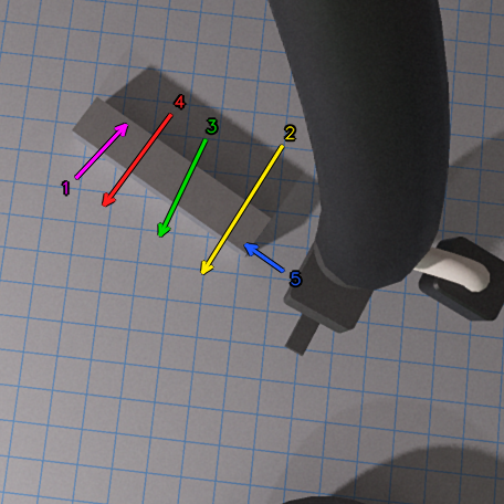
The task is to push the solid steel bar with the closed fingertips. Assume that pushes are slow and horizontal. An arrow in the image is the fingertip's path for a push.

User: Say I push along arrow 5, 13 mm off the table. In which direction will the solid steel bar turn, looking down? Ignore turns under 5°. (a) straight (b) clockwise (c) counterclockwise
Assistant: a
